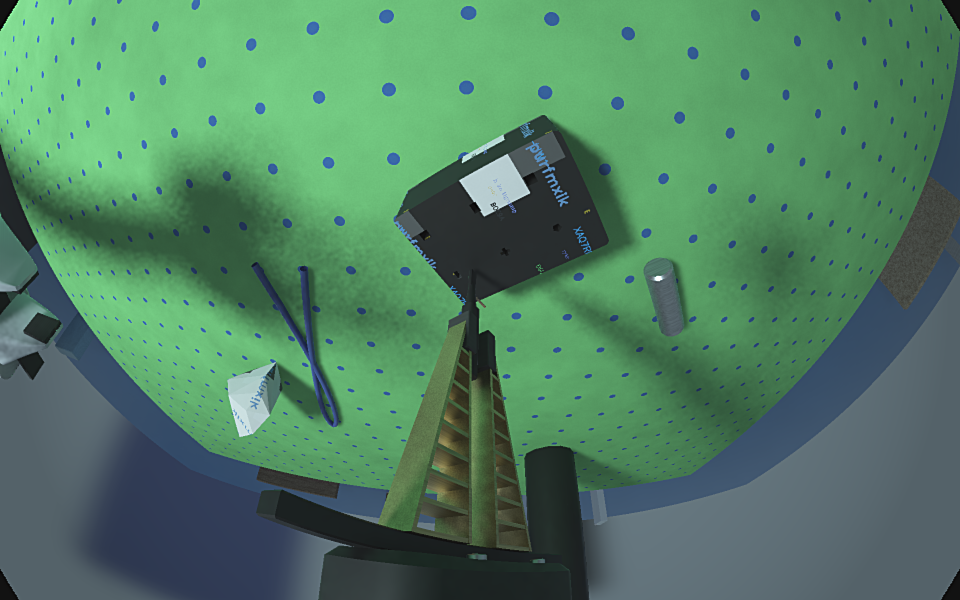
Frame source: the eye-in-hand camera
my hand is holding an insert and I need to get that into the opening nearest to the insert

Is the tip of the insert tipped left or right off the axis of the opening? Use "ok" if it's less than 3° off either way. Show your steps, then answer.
Tip at [472, 272]
20 mm back along its center line: [471, 298]
If it were straight, that would be at [471, 297]
The difference has a component of 0.5 px left
At about 2.02 px/mm, that's 0.5 / 2.02 = 0.2 mm
Its rear end leans asin(0.2 / 20) = 1° that way, so its tip points right
=> ok
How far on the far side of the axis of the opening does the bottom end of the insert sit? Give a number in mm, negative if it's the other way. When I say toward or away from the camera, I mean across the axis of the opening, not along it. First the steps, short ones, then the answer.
Tip at [472, 272], opening at [457, 274]
Gap along the axis ≈ 2.5 mm
Pushed straight in, it lands at [472, 269]
Its miss has a component of 6.5 px to the near side
Scale that way ≈ 1.44 px/mm
Offset = 6.5 / 1.44 = 4.5 mm
=> -4.5
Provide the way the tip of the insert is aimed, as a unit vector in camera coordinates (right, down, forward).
[0.02, -0.71, 0.70]
